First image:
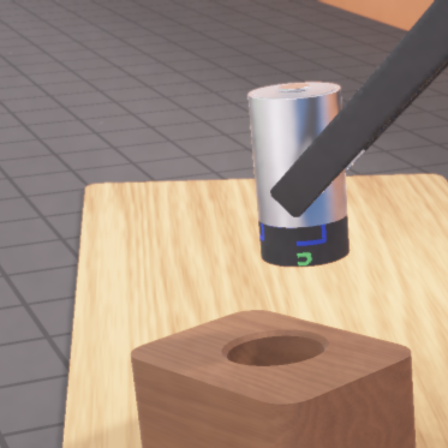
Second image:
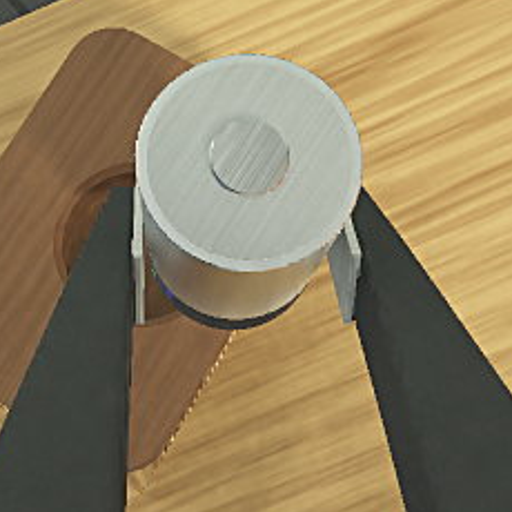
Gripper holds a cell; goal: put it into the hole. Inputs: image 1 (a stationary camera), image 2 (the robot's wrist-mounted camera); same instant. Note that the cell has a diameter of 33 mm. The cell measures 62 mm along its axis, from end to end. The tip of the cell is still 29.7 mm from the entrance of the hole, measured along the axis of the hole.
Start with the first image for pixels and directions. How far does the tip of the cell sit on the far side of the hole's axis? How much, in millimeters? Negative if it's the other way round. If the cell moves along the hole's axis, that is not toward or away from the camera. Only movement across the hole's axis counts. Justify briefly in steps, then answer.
The first image: leading end at [305, 254], hole at [275, 347]
The second image: leading end at [231, 249], hole at [138, 242]
Let g be the gap along the axis, d the offset away from the first image's camera, and s the offset to the right in the first image
s ≈ 13.9 mm
In the first image it looks 33.3 mm out along the axis: 0.94 g + 0.33 d - 0.01 s = 33.3
In the second image it looks 18.6 mm across the axis (right is positive): 0.98 d + 0.21 s = 18.6
Solving: g = 30.0 mm, d = 16.0 mm
Answer: +16.0
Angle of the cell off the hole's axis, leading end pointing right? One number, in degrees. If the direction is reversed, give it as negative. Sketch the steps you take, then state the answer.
Leading end at [305, 254]
50 mm back along its center line: [296, 120]
If it were straight, that would be at [295, 120]
The difference has a component of 1.0 px right
At about 2.8 px/mm, that's 1.0 / 2.8 = 0.4 mm
Its back end leans asin(0.4 / 50) = 0° that way
Answer: 0
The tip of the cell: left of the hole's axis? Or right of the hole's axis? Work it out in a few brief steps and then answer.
Leading end at [305, 254], hole at [275, 347]
Gap along the axis ≈ 29.7 mm
Pushed straight in, it lands at [311, 330]
Its miss has a component of 37.3 px right
Scale that way ≈ 2.69 px/mm
Offset = 37.3 / 2.69 = 13.9 mm
Answer: right
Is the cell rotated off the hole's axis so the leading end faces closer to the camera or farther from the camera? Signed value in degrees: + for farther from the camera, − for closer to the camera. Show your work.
If it were straight, the cell would be seen about 75° from end-on
It's seen about 73° from end-on
Its back end leans 75 - 73 = 2° closer to the camera, so its leading end points farther from the camera
Answer: +2
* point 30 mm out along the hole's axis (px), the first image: [268, 268]
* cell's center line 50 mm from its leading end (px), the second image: [244, 180]
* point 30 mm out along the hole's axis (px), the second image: [135, 208]
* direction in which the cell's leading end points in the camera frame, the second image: [0.03, 0.22, 0.97]
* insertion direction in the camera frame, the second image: [0.00, 0.24, 0.97]
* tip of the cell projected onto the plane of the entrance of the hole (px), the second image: [222, 278]
